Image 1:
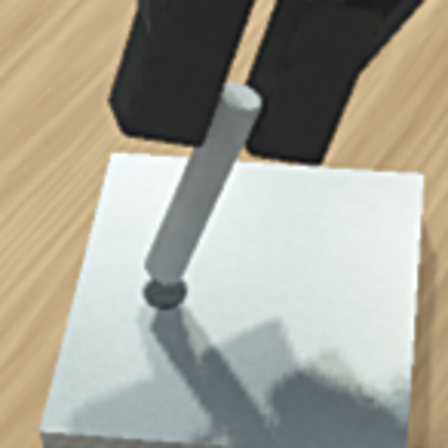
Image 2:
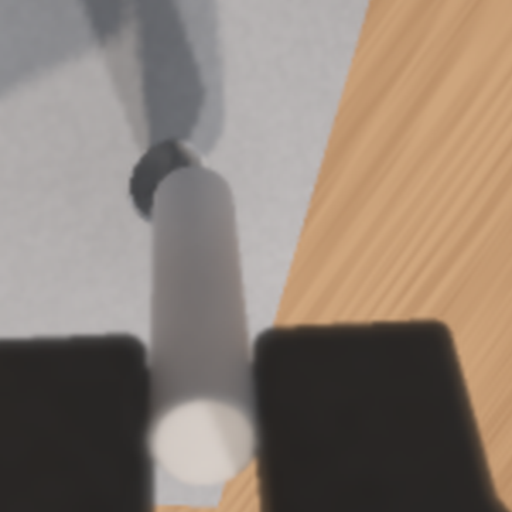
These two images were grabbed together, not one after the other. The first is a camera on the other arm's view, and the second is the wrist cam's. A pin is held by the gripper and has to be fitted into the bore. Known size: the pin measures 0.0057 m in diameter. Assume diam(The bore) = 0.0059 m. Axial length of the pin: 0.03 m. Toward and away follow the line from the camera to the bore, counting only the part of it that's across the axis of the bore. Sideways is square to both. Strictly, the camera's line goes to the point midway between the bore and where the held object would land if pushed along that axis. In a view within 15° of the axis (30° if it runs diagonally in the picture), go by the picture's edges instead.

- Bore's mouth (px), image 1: (165, 291)
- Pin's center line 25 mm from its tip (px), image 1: (227, 126)
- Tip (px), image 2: (193, 201)
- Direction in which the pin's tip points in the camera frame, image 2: [-0.03, -0.50, 0.87]
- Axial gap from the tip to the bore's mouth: 4.2 mm
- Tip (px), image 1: (162, 270)
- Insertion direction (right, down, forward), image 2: [-0.43, -0.39, 0.81]
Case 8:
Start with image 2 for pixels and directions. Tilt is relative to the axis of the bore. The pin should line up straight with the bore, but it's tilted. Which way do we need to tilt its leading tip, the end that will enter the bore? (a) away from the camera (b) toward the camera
b
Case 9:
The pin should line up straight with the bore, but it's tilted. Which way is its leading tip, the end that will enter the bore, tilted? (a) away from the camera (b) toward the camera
a
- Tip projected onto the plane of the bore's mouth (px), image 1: (165, 291)
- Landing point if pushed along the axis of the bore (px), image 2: (169, 184)
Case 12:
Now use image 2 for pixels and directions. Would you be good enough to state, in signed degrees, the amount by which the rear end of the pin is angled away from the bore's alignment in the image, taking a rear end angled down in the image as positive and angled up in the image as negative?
+18°
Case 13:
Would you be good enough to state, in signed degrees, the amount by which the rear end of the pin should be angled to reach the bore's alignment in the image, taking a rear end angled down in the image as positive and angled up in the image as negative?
-18°
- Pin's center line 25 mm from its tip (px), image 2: (202, 392)
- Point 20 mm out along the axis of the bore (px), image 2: (303, 281)
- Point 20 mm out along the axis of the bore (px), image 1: (153, 188)
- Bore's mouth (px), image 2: (169, 182)
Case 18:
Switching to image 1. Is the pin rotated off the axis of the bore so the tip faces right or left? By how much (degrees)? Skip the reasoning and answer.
Left, 23 deg
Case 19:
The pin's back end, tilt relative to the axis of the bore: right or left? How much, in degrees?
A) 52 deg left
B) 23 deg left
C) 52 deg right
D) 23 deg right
D
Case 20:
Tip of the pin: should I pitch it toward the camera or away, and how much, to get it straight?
Away, 6°
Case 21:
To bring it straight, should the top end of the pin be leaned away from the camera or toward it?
Lean it 6 degrees toward the camera.
